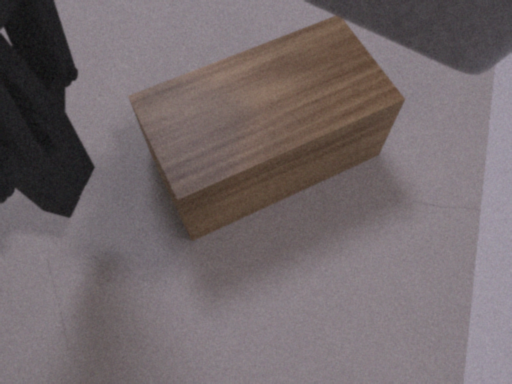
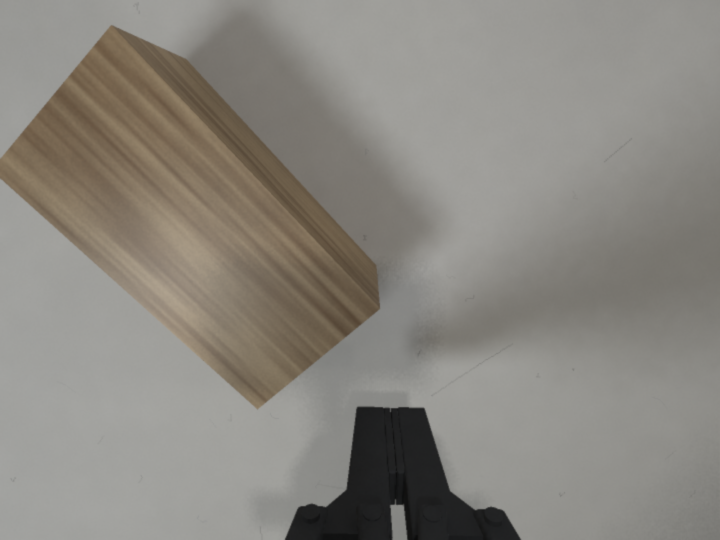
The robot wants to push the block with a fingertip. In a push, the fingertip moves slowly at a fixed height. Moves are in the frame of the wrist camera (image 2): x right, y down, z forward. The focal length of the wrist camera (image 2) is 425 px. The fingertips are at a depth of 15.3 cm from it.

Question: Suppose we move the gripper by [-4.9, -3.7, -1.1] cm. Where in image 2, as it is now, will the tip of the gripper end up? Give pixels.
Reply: [245, 322]

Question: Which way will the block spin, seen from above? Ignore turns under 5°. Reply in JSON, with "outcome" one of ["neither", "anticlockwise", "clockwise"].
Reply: {"outcome": "clockwise"}

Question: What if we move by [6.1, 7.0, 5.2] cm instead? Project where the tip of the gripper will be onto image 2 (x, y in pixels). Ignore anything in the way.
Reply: [508, 528]

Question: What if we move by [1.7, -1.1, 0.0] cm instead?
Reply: [436, 392]
